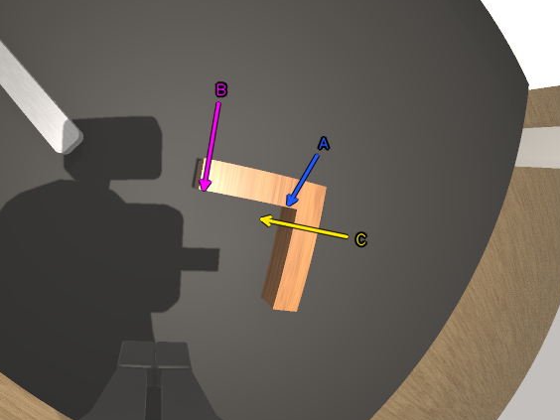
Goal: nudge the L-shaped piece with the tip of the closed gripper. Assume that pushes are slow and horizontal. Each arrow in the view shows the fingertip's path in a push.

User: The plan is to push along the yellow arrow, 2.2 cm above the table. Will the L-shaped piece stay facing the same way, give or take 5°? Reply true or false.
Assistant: true

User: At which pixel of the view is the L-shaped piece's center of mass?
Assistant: (274, 219)
